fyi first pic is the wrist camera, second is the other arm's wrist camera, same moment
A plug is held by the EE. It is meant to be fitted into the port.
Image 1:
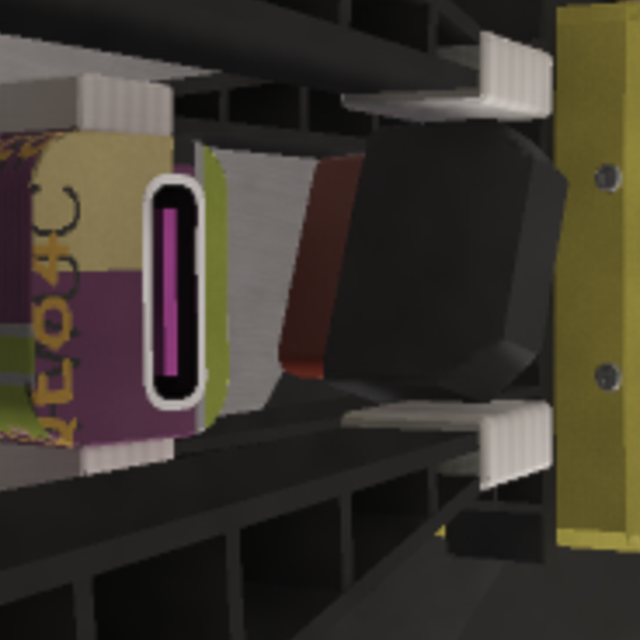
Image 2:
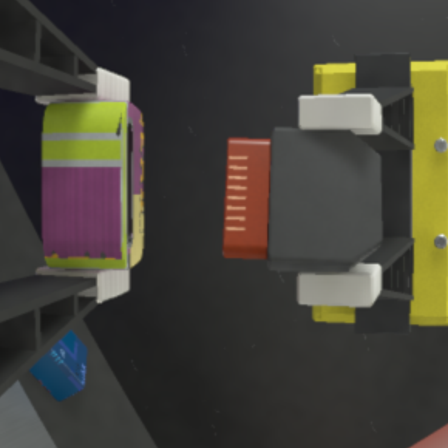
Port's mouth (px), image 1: (174, 292)
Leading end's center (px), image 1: (313, 266)
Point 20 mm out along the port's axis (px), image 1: (290, 294)
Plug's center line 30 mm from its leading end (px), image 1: (535, 256)
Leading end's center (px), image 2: (225, 197)
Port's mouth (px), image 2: (129, 182)
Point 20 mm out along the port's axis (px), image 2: (228, 182)
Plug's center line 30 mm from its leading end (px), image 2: (377, 202)
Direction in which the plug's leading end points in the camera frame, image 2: [-1.00, -0.03, 0.04]
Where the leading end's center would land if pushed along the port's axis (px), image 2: (126, 196)
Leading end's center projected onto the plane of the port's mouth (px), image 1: (199, 266)

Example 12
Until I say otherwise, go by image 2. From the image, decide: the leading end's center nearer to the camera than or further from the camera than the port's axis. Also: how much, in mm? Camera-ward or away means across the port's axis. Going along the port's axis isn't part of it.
Nearer, 3.8 mm

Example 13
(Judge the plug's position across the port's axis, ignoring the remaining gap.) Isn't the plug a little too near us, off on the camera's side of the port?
Yes

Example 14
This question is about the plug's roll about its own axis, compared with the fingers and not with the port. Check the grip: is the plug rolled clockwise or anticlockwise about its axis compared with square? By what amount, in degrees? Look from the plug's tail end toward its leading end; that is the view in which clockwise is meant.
Clockwise, 18 degrees

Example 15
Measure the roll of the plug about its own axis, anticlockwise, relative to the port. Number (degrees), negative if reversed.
-18

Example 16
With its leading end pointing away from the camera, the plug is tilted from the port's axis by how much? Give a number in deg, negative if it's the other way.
1

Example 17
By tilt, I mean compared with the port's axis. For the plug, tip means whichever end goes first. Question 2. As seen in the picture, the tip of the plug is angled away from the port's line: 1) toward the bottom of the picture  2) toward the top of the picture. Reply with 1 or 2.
2

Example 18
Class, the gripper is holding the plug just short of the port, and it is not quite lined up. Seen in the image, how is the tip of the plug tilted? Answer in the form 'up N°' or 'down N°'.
up 2°

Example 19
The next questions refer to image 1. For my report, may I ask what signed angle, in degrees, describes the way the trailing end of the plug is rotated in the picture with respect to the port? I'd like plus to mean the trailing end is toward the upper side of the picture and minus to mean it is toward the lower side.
+2°

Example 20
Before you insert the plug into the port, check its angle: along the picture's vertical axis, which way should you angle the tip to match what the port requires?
Up
